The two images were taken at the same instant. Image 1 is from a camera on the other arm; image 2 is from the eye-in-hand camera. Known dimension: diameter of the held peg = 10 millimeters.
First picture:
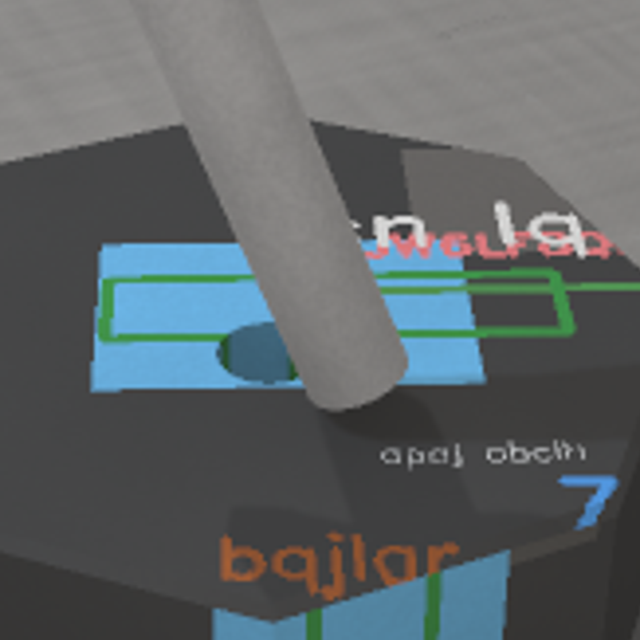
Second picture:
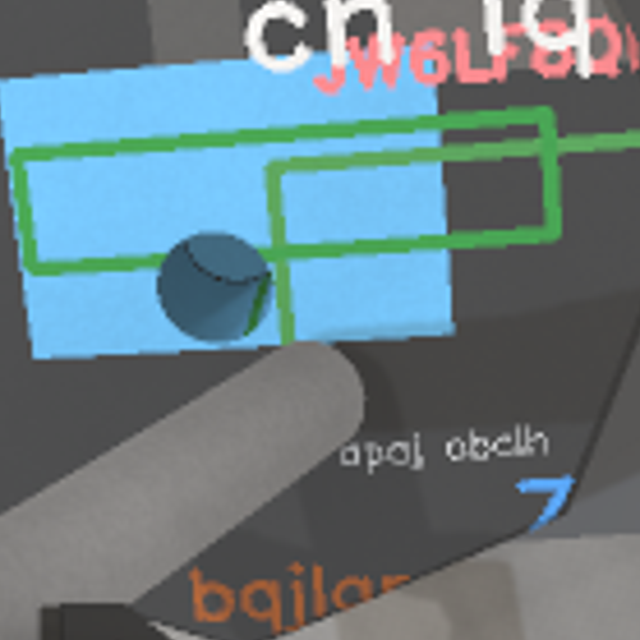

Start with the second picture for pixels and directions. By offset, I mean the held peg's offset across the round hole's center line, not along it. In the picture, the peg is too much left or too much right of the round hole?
Too much right
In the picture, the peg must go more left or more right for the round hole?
More left
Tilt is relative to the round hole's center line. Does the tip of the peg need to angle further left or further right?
Further left
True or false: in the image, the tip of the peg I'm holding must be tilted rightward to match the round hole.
False
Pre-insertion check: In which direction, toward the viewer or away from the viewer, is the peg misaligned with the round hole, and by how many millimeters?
Away from the viewer, 6.1 mm
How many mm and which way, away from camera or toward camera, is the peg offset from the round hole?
6.1 mm away from the camera.
